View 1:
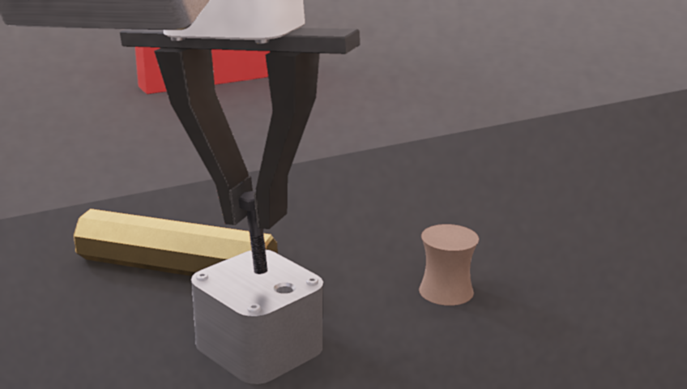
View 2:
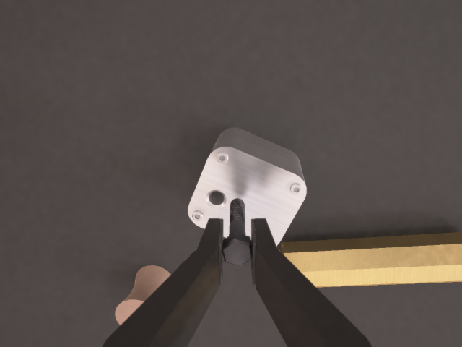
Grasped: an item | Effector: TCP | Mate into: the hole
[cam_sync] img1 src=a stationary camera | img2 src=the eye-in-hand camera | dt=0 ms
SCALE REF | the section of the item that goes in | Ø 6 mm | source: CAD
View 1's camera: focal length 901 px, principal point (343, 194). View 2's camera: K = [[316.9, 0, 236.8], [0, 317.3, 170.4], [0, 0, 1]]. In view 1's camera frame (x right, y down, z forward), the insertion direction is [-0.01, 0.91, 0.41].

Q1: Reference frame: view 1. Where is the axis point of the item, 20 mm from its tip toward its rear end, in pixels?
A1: (255, 225)
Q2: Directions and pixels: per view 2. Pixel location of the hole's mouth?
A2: (216, 199)
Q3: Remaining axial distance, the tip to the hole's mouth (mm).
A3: 5.9 mm
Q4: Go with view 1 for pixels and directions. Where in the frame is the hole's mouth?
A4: (284, 288)
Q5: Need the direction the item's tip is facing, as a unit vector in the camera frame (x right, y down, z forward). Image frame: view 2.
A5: [0.00, -0.38, 0.92]
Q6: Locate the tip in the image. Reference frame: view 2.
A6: (237, 204)
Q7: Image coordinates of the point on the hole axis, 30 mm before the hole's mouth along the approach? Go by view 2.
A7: (203, 239)
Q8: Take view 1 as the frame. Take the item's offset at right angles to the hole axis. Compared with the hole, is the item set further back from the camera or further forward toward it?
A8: Further back
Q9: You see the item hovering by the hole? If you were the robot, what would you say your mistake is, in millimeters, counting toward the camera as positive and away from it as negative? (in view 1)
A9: -3.5 mm
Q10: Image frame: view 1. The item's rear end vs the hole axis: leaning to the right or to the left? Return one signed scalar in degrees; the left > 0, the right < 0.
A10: 4
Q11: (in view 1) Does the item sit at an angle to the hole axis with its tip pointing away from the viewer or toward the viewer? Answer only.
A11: toward
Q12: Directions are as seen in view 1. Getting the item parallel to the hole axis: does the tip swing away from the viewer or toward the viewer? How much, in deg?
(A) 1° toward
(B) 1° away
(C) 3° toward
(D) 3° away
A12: D
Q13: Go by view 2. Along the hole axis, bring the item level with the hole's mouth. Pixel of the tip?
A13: (238, 197)
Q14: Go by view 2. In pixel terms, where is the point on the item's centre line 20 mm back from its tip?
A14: (237, 231)
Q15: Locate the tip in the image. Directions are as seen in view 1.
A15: (260, 271)
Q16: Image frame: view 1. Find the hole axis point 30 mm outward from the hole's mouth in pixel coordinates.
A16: (283, 220)
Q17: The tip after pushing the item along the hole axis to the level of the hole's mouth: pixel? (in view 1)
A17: (261, 284)
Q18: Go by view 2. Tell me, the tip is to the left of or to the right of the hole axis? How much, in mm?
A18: 9.2 mm right
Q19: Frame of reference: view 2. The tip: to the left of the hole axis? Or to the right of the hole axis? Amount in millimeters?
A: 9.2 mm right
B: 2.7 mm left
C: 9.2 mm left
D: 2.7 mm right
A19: A
